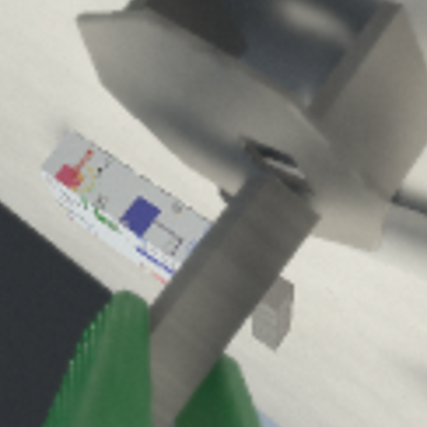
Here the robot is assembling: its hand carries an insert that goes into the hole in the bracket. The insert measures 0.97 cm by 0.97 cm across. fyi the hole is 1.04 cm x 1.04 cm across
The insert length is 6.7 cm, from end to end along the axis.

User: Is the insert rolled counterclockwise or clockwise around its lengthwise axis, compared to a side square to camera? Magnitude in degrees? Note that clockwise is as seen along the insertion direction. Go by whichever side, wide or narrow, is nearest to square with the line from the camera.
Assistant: clockwise, 17°

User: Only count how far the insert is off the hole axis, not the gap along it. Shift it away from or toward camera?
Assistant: Toward

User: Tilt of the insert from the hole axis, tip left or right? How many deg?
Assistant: right, 2°

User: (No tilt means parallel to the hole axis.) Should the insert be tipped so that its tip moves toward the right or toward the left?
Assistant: Its tip should move toward the left.

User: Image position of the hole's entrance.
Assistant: [274, 163]

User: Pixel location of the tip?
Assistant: [284, 196]

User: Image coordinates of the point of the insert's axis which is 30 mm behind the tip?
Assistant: [162, 360]

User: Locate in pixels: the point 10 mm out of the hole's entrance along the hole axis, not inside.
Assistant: [235, 218]

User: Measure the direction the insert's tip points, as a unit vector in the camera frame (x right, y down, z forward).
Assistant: [0.61, -0.76, 0.22]

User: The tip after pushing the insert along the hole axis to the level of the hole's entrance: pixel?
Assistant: [291, 186]

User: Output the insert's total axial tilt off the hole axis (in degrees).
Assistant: 2°
